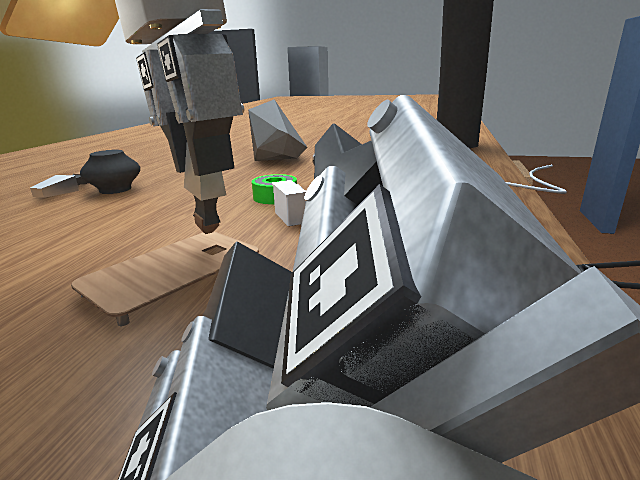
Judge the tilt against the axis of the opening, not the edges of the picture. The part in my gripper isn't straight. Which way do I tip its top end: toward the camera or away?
Away from the camera.

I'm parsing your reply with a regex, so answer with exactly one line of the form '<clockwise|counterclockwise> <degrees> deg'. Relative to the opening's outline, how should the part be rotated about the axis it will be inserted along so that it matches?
counterclockwise 10.6 deg

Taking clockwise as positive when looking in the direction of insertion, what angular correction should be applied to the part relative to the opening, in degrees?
-10.6°

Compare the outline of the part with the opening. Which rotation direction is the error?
Clockwise

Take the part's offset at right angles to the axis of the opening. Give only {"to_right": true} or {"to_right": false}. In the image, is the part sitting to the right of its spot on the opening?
{"to_right": false}

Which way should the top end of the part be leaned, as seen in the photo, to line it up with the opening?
Left

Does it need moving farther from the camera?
No.

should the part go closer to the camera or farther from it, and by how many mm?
closer to the camera, 9.2 mm
